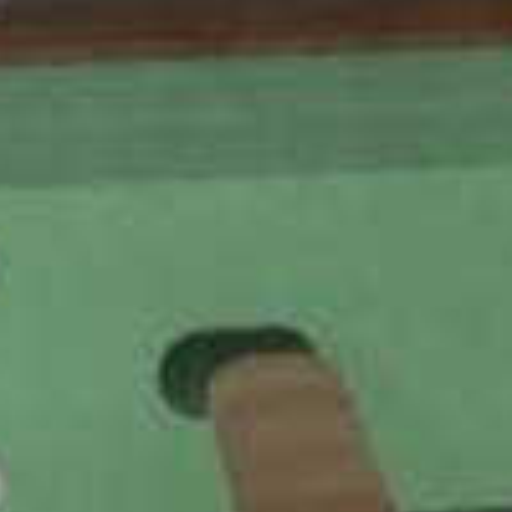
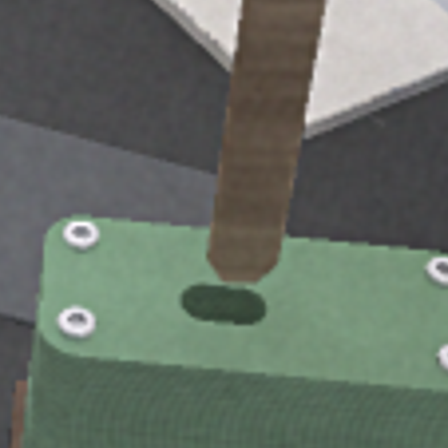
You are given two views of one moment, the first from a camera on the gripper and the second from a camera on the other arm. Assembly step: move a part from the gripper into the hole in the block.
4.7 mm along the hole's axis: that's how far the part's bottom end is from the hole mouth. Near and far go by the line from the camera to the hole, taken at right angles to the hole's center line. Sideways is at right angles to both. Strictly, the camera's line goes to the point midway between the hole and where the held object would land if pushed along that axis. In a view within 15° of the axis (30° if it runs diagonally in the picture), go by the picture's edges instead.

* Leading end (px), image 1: [269, 373]
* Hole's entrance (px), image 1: [239, 373]
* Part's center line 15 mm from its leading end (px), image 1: [292, 442]
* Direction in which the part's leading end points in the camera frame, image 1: [-0.11, -0.31, 0.94]
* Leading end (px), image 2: [239, 276]
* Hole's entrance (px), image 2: [223, 304]
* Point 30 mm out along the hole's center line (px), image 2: [260, 154]
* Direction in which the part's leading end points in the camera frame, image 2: [-0.04, 0.63, 0.77]
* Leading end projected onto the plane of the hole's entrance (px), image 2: [234, 298]
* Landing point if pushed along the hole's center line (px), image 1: [259, 354]

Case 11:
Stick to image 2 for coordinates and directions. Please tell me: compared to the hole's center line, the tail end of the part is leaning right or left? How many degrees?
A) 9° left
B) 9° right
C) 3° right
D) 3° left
D

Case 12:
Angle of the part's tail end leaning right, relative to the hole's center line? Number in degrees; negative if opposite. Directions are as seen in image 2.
-3

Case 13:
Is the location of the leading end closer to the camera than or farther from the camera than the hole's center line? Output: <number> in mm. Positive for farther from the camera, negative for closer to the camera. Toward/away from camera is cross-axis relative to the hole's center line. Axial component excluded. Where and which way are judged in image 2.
1.8

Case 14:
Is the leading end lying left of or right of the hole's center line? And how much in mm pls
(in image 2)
1.3 mm right

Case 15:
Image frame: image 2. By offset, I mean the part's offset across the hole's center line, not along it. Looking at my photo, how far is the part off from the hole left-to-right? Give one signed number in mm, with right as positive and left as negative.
+1.3 mm

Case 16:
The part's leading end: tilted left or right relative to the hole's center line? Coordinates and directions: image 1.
Right

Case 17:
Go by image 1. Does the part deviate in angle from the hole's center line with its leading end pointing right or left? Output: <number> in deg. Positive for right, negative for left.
3

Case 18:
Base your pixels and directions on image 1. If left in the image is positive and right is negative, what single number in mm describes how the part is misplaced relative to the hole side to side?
-2.1 mm

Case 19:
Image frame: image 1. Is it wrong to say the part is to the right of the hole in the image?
No
